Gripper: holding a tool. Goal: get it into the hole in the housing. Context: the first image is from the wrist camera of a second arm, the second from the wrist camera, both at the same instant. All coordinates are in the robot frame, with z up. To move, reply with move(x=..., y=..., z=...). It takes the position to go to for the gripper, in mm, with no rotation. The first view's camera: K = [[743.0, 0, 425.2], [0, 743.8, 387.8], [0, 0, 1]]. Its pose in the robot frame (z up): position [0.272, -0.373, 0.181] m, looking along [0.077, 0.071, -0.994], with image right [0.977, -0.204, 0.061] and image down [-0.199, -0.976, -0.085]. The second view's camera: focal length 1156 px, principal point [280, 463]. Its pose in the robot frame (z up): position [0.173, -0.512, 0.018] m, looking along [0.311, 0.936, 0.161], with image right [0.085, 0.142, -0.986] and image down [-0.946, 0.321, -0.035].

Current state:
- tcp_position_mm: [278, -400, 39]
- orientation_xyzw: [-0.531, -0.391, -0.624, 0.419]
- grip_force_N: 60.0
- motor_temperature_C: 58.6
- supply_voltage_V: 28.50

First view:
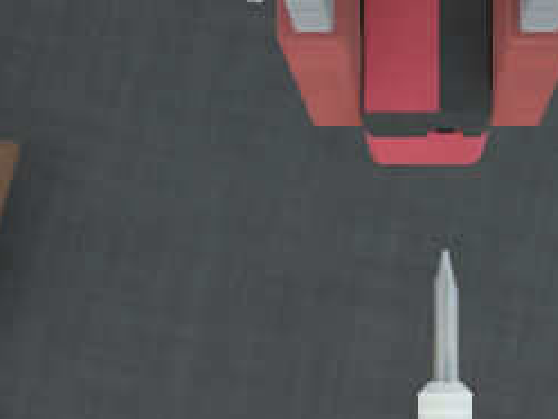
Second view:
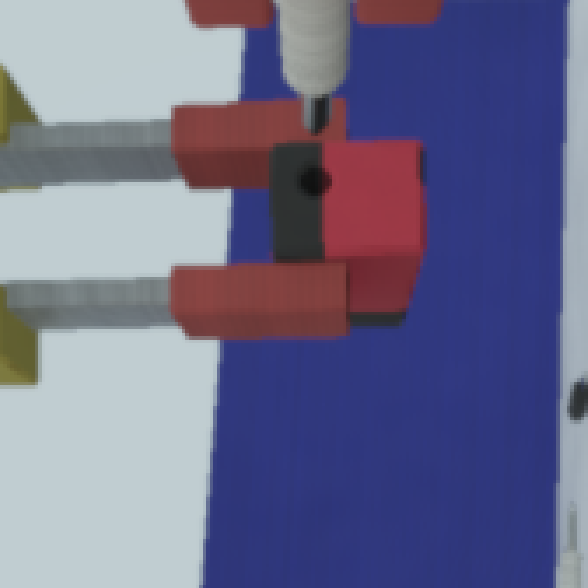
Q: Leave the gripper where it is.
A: move(x=278, y=-400, z=39)

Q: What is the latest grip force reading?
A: 60.0 N
